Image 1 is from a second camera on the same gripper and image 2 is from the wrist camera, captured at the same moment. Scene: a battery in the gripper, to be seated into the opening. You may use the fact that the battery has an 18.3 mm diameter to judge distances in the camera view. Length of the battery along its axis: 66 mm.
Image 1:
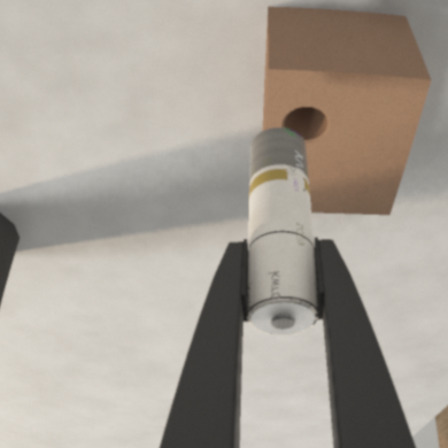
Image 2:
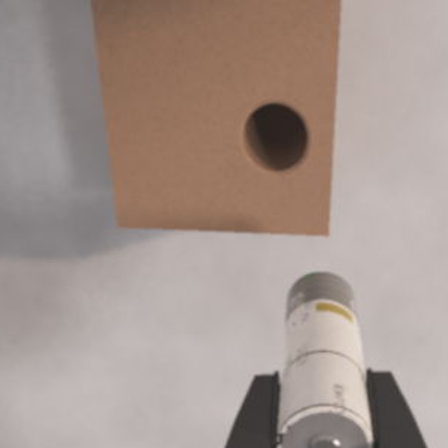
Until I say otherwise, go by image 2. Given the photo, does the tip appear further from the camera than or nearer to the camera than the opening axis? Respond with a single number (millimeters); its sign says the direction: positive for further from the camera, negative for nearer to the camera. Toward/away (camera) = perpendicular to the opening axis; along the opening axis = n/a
30

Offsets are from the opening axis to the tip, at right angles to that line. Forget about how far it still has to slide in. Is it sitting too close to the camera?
No

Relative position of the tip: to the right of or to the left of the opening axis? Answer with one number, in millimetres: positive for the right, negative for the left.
15

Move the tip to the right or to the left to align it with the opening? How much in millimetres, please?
Left, 15 mm
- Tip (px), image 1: (278, 147)
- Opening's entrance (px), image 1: (306, 125)
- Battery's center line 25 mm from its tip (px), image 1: (279, 203)
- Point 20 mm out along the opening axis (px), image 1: (308, 156)
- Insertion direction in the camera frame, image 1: [-0.02, -0.84, 0.55]
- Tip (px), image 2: (320, 303)
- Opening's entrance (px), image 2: (275, 139)
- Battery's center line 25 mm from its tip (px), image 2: (322, 348)
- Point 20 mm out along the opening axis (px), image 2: (272, 156)
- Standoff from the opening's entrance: 48 mm
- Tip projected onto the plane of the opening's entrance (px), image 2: (319, 240)
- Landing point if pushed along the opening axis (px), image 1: (276, 66)
